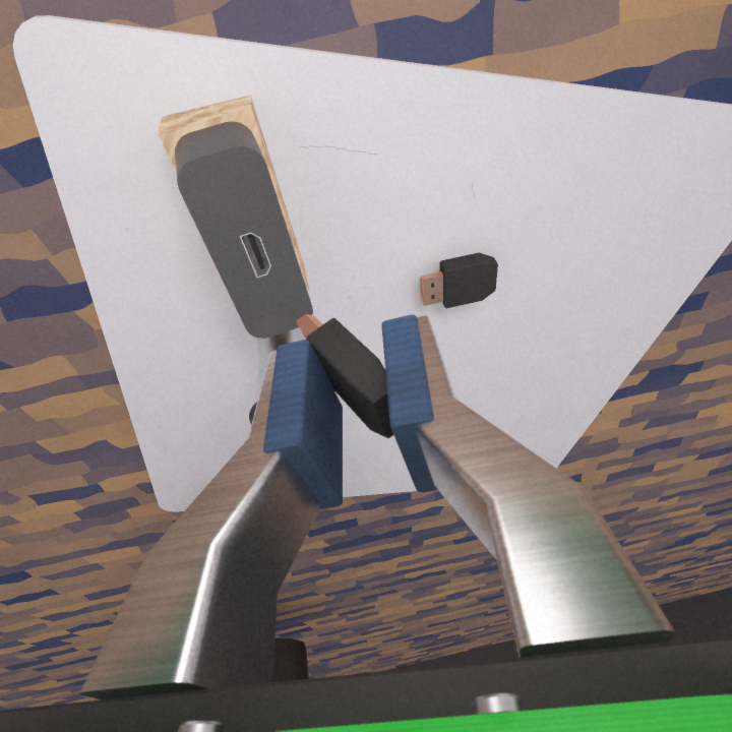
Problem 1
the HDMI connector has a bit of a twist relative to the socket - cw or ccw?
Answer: ccw
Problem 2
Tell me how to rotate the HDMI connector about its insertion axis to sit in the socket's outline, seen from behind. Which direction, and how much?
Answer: Clockwise, 6 degrees
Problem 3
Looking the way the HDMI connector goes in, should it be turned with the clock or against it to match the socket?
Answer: With it
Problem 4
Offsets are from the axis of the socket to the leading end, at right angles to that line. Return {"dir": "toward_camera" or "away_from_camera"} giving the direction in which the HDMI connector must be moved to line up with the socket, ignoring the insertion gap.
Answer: {"dir": "toward_camera"}
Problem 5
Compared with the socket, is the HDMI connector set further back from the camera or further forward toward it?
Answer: Further back
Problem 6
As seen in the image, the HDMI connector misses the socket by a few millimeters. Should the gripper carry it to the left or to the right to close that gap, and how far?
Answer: To the left, 7.4 mm
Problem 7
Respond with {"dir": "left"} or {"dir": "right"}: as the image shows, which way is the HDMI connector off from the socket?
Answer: {"dir": "right"}
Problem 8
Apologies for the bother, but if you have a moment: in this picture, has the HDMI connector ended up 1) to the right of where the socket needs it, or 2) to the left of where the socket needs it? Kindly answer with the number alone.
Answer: 1
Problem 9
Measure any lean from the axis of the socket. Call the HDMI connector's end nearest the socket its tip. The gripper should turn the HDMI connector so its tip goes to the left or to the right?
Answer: So the tip goes to the right.
